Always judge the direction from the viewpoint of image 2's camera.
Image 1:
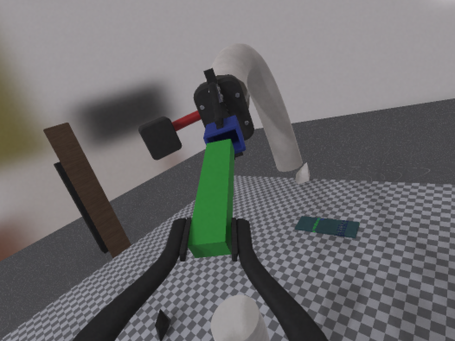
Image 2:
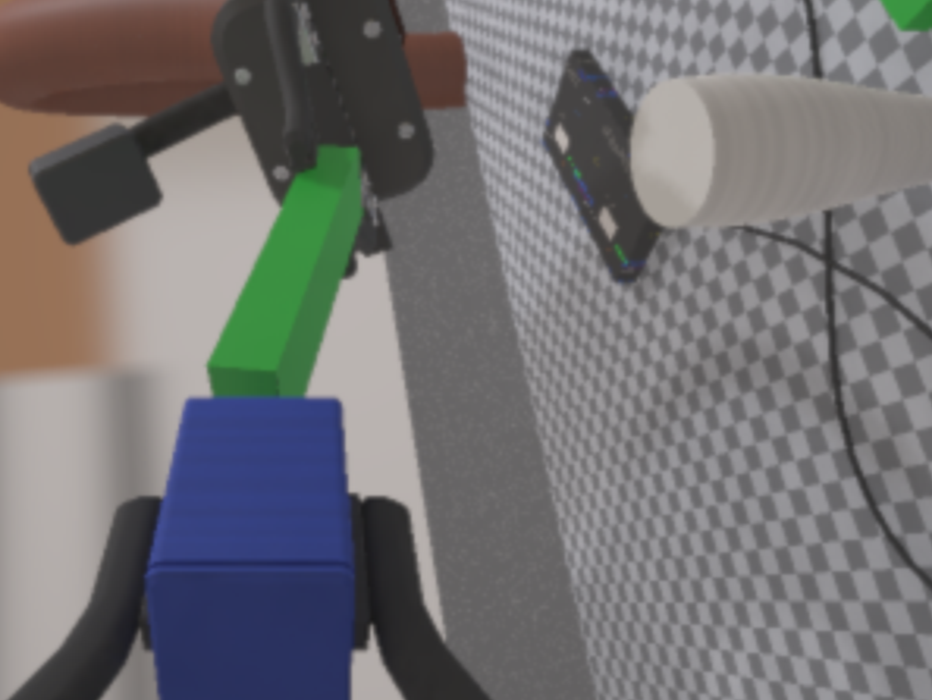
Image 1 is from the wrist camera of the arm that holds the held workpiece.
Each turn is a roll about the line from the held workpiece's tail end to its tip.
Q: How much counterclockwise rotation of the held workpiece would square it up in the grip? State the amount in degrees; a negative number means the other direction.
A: +16
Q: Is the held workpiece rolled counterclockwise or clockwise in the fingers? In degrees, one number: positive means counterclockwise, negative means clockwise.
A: -16
